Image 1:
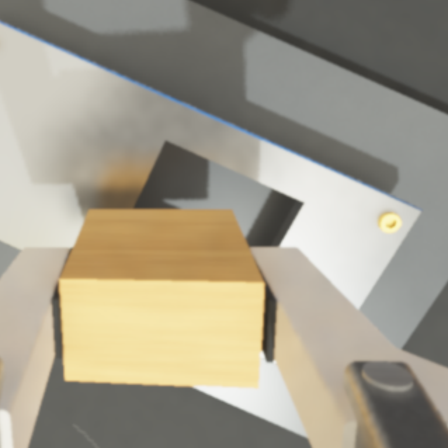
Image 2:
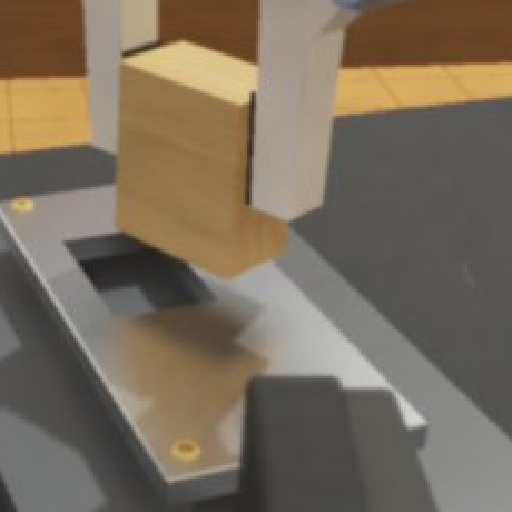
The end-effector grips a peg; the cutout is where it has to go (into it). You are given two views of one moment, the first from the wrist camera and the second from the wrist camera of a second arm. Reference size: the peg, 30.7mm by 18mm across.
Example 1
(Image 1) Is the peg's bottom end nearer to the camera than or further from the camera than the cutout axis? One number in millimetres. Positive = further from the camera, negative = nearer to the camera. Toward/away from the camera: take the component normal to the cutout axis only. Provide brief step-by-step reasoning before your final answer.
Image 1: leading end at [159, 247], cutout at [213, 213]
Image 2: leading end at [198, 239], cutout at [137, 269]
Let g be the gap along the axis, d the offset away from image 1's camera, and s the offset to the right in image 1
s ≈ -13.4 mm
In image 1 it looks 3.0 mm out along the axis: 0.3 g + 0.94 d + 0.16 s = 3.0
In image 2 it looks 6.2 mm out along the axis: 0.88 g + 0.41 d + 0.26 s = 6.2
Solving: g = 9.9 mm, d = 2.3 mm
So: 2.3
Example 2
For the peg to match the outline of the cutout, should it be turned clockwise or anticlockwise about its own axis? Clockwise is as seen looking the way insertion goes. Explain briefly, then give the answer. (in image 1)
Across its leading end, its midline runs from [90, 247] to [230, 248]
Matched to the cutout, that would run from [96, 219] to [222, 276]
So it's rolled about 25° anticlockwise
So: clockwise
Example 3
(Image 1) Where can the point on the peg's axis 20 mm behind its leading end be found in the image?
[159, 288]
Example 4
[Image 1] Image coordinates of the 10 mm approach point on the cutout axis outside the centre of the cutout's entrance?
[218, 226]
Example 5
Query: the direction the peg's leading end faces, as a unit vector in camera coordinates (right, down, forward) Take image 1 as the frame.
[0.12, -0.26, 0.96]
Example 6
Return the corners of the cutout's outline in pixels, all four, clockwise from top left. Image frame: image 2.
[61, 241], [156, 226], [218, 299], [115, 318]
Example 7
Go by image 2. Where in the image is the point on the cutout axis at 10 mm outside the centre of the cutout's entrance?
[137, 227]
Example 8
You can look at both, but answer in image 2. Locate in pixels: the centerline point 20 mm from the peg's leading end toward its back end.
[204, 149]
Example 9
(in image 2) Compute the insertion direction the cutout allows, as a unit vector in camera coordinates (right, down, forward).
[0.00, 0.87, 0.49]
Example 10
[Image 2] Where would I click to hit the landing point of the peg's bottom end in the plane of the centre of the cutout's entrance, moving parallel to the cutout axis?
[197, 282]
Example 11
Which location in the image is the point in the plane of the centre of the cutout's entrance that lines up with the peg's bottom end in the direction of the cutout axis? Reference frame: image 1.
[158, 233]
